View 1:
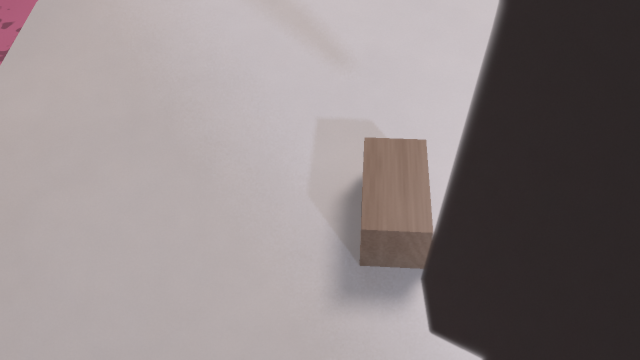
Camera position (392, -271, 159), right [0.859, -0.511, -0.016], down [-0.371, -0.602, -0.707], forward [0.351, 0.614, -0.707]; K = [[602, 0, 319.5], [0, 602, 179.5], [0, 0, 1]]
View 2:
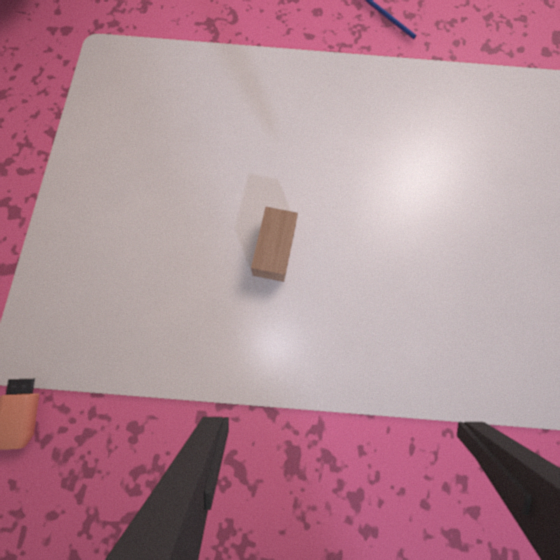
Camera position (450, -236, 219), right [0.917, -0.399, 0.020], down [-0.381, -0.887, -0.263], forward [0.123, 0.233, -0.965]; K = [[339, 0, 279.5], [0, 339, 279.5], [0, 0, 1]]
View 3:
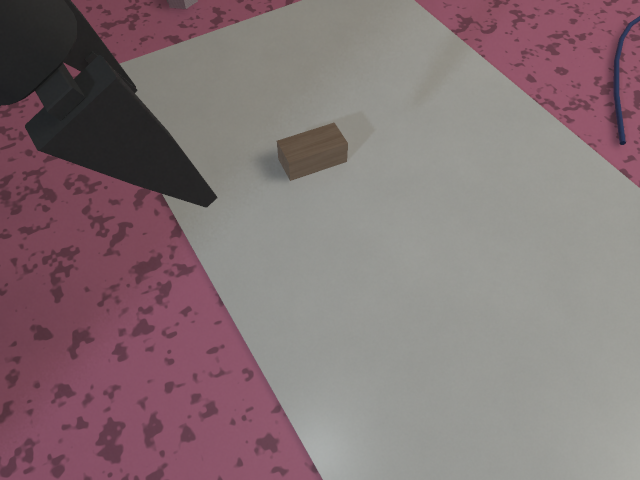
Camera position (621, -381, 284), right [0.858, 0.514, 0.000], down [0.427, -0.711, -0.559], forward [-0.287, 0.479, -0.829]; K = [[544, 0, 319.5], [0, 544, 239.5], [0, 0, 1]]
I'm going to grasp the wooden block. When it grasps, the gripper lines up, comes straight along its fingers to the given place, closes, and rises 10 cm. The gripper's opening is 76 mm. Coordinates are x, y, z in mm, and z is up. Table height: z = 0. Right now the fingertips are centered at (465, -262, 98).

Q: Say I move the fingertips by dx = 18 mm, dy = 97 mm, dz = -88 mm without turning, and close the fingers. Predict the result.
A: It's held firmly, and lifts cleanly.
